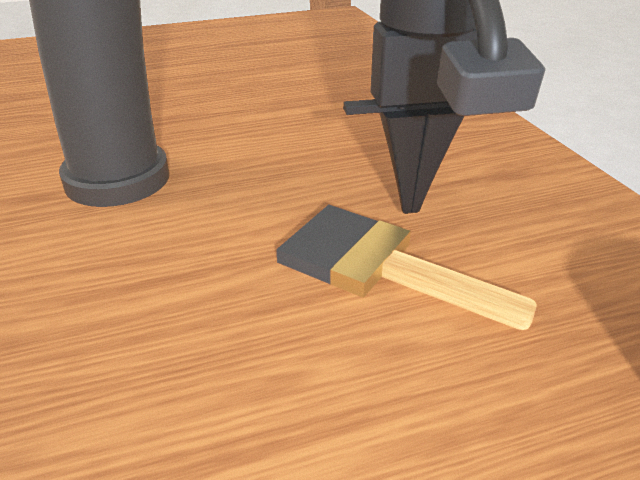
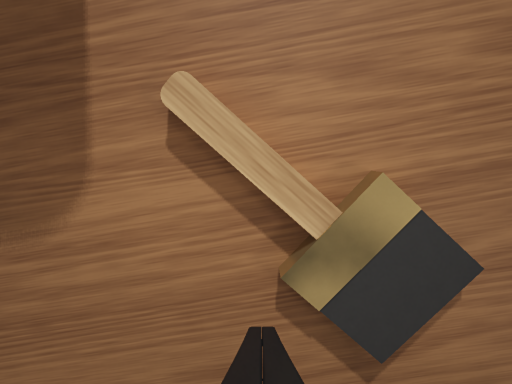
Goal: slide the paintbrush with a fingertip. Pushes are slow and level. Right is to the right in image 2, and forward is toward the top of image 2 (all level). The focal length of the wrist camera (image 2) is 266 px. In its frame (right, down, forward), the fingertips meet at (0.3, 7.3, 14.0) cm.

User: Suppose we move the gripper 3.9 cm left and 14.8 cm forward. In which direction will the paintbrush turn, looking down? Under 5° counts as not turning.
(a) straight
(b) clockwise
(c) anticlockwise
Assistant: b

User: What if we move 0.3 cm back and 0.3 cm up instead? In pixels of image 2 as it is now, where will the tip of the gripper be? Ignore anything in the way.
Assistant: (261, 338)

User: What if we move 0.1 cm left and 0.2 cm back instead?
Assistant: (259, 334)

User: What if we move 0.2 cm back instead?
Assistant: (261, 334)

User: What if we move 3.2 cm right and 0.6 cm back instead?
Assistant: (322, 341)
